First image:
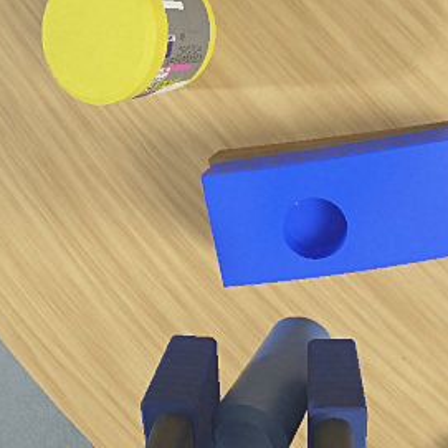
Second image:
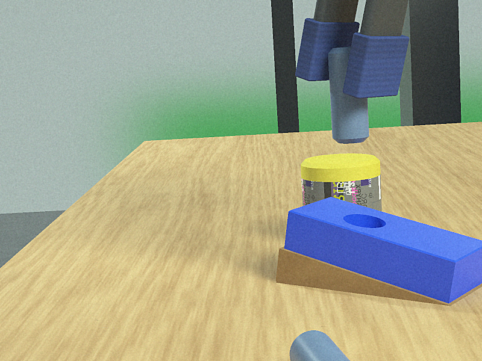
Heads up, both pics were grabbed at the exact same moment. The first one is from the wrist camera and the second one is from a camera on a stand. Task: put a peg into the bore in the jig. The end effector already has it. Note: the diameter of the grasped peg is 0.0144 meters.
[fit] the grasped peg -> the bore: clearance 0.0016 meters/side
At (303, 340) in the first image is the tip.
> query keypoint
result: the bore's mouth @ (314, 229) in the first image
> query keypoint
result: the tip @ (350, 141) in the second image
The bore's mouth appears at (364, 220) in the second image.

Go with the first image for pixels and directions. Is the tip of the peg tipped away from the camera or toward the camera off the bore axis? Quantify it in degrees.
Toward, 4°
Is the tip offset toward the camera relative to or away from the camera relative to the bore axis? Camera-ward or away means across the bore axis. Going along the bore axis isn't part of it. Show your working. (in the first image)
The first image: tip at (303, 340), bore at (314, 229)
The second image: tip at (350, 141), bore at (364, 220)
Let g be the gap along the axis, d the offset away from the first image's camera, and s the offset to the right in the first image
s ≈ 1.6 mm
In the first image it looks 25.1 mm out along the axis: 0.32 g + 0.95 d - 0.02 s = 25.1
In the second image it looks 29.9 mm out along the axis: 0.96 g - 0.21 d - 0.21 s = 29.9
Solving: g = 34.7 mm, d = 14.8 mm
Answer: Away
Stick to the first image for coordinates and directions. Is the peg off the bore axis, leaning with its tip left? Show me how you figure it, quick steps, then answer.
Tip at (303, 340)
30 mm back along its center line: (257, 420)
If it were straight, that would be at (290, 419)
The difference has a component of 33.0 px left
At about 5.79 px/mm, that's 33.0 / 5.79 = 5.7 mm
Its back end leans asin(5.7 / 30) = 11° that way, so its tip points right
Answer: No
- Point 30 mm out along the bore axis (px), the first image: (307, 271)
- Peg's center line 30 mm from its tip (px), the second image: (347, 65)
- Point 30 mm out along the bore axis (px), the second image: (374, 150)
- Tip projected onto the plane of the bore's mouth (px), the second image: (340, 226)
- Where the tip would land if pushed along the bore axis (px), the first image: (312, 279)
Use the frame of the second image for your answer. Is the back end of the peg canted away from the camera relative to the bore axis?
Yes
